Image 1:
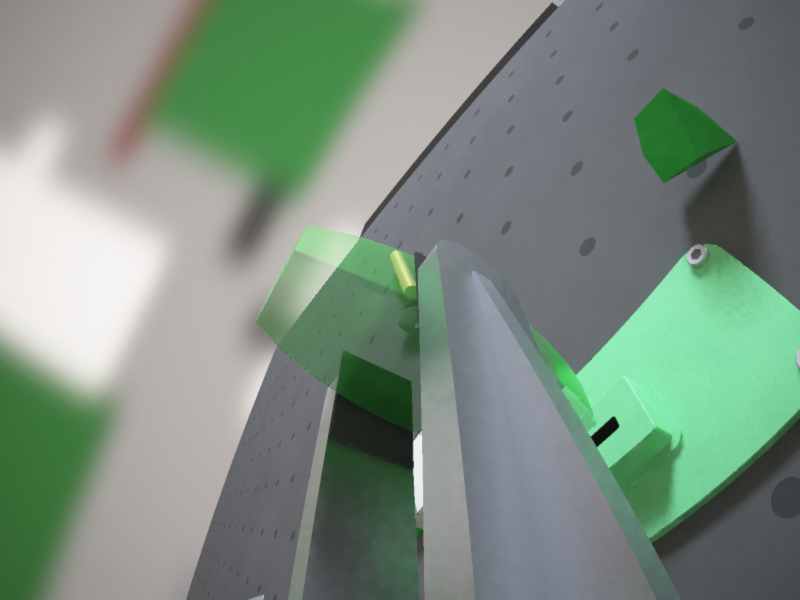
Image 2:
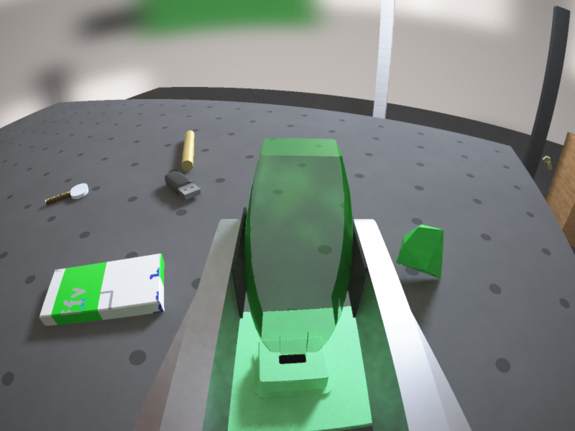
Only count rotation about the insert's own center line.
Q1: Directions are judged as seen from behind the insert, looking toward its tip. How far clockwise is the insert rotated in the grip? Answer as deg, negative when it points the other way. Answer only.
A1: 0

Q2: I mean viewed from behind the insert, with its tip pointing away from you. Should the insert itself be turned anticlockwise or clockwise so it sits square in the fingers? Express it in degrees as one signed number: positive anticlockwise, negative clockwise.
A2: 0

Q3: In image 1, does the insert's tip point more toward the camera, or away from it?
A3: Away

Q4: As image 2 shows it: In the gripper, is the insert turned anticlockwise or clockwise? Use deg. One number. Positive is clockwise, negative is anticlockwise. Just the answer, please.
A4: 0
